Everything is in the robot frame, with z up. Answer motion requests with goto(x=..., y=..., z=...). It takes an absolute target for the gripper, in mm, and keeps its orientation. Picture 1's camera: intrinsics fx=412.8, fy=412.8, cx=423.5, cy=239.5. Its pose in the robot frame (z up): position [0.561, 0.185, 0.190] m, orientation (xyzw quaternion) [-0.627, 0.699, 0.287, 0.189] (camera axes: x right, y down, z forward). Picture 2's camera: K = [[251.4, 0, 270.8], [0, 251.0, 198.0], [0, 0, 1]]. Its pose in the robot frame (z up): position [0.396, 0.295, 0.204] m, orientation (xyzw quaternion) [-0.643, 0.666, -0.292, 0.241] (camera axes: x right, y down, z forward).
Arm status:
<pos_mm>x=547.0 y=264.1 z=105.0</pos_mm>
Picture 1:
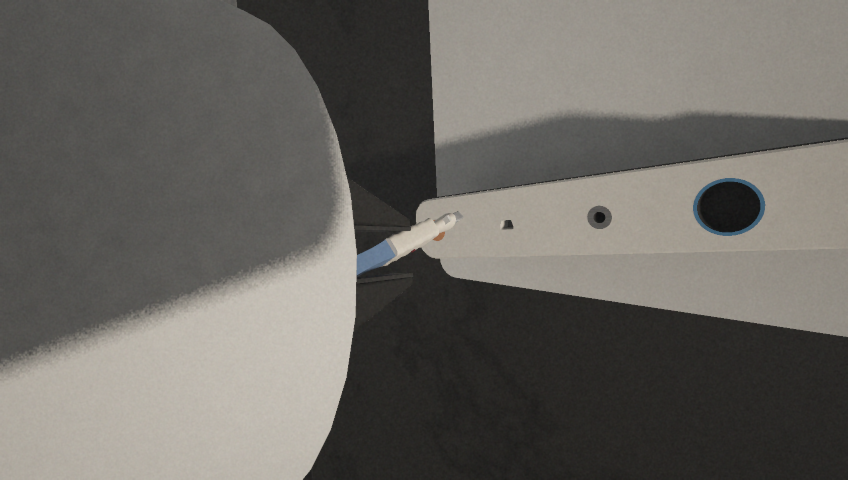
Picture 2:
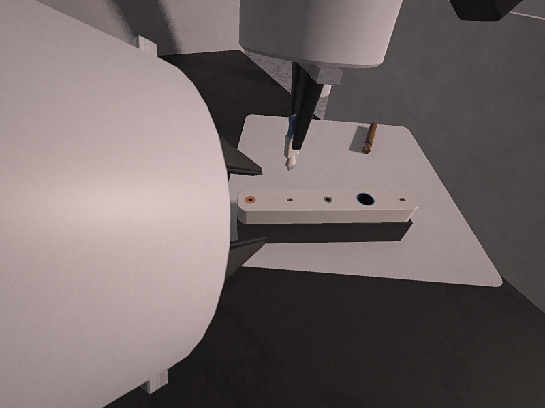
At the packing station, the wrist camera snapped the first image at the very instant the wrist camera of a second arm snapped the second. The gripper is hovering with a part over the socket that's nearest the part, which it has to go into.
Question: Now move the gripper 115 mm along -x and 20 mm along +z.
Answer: goto(x=432.0, y=264.1, z=125.0)
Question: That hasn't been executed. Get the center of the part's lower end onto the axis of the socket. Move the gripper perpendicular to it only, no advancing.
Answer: goto(x=540.2, y=262.0, z=105.0)
